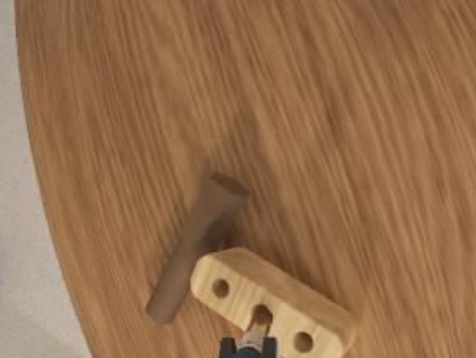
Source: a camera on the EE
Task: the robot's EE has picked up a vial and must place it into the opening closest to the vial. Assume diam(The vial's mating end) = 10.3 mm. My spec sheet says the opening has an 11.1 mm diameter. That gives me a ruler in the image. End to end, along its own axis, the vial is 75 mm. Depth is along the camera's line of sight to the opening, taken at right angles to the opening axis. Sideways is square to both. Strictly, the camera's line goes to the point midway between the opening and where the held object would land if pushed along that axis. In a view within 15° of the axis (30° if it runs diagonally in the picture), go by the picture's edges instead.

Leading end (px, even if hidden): (263, 316)
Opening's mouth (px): (259, 314)
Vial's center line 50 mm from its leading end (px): (250, 353)
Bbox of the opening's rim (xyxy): [250, 304, 269, 324]
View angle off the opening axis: 32°
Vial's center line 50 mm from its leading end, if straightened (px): (208, 350)
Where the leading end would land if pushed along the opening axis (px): (265, 315)
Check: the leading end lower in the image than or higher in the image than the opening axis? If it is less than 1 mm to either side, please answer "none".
Lower
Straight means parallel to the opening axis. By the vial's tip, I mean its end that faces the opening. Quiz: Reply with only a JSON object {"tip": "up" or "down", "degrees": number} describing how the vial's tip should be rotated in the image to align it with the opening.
{"tip": "down", "degrees": 11}
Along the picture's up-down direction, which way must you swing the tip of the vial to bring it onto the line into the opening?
Downward
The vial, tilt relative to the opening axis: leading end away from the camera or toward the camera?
Away
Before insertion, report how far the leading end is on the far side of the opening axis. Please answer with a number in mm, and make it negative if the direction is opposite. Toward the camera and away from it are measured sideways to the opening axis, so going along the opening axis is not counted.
-2.9
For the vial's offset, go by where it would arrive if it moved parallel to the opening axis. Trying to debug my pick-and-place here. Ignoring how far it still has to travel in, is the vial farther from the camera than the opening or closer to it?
Closer
